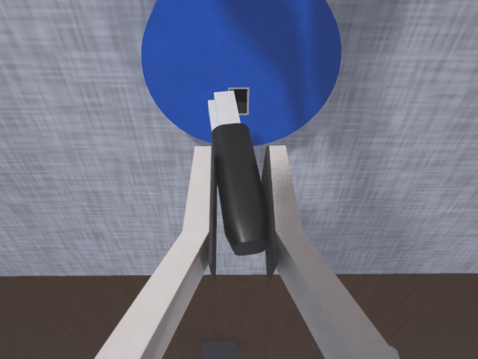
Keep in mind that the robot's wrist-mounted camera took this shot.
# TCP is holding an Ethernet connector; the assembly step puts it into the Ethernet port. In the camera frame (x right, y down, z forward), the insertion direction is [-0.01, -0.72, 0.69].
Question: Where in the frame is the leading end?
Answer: [223, 103]

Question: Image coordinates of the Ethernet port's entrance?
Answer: [238, 101]

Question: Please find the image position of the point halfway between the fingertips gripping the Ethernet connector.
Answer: [239, 164]

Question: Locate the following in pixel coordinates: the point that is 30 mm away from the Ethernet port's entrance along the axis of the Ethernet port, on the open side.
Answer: [240, 147]

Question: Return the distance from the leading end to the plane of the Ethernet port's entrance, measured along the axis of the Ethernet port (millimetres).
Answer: 25.7 mm

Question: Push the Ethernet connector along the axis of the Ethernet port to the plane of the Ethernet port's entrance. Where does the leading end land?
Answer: [224, 66]

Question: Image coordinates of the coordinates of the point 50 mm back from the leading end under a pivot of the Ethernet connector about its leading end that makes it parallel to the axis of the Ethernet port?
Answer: [221, 220]

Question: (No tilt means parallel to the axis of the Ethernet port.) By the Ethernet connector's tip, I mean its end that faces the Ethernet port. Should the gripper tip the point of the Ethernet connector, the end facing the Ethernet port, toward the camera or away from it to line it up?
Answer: Away from it

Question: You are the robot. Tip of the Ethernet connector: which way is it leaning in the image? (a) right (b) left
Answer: b

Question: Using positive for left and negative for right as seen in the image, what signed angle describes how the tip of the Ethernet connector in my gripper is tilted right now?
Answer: 8°

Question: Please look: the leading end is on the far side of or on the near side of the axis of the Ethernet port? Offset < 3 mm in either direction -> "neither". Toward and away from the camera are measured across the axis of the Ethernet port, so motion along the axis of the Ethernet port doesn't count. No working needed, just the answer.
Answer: near side

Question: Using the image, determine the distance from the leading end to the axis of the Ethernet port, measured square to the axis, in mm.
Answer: 17.3 mm
